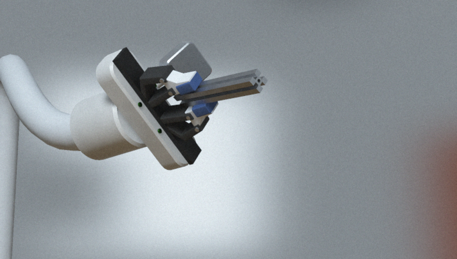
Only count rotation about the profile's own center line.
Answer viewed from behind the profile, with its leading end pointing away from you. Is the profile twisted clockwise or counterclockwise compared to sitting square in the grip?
Clockwise
